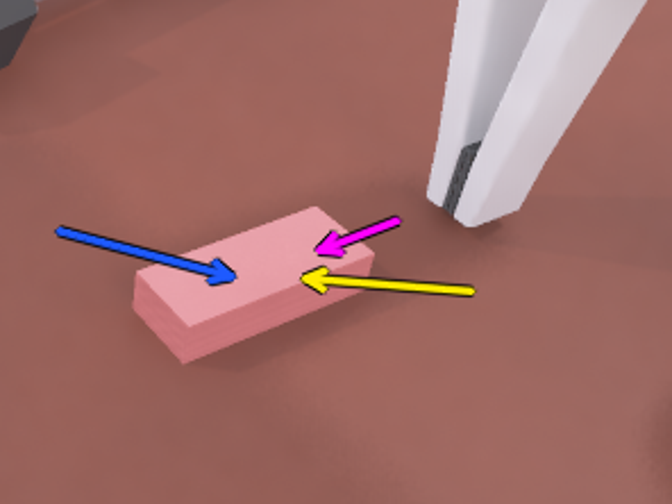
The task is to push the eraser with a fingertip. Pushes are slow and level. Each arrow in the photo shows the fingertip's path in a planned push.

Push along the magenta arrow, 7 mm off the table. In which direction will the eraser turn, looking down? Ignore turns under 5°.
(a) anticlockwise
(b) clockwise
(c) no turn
c
